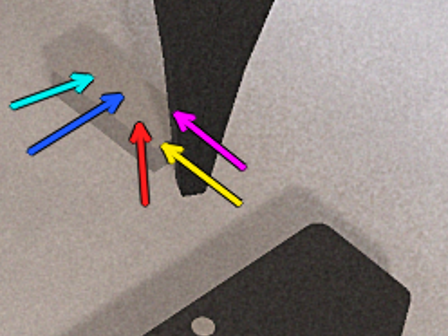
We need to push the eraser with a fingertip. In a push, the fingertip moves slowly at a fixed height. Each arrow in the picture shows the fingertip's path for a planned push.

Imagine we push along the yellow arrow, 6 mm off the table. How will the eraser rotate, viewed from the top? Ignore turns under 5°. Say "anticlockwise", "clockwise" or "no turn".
no turn
